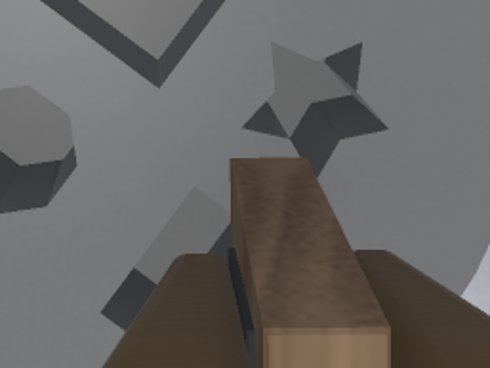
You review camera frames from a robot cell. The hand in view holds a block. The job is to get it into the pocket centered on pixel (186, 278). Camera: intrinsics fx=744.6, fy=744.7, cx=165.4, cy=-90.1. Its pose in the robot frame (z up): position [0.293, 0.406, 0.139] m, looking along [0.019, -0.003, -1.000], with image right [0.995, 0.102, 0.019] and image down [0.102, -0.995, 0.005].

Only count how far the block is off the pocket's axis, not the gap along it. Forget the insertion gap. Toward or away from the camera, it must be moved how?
Away from the camera
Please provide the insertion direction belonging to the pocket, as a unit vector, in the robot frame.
[0.00, 0.00, -1.00]
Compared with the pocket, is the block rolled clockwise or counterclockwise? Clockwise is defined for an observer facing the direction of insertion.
counterclockwise
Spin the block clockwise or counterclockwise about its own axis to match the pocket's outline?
clockwise
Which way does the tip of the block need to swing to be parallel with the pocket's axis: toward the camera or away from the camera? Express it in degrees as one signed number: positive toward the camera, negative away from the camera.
0
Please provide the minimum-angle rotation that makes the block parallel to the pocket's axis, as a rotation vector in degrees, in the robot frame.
[-1, 2, 0]
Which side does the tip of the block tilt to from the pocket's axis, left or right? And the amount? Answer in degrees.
right, 2 deg
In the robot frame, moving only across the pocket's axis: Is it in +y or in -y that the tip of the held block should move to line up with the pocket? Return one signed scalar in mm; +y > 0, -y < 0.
-8.9
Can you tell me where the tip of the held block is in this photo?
[268, 224]
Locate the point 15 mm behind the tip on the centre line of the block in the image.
[285, 286]
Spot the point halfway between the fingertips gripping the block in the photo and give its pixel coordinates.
[282, 280]
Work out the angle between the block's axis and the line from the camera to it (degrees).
25 deg
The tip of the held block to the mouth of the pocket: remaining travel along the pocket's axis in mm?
2.2 mm
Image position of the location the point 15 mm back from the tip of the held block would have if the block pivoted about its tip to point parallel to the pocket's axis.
[290, 284]
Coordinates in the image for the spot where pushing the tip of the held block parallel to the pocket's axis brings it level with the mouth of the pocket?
[266, 217]
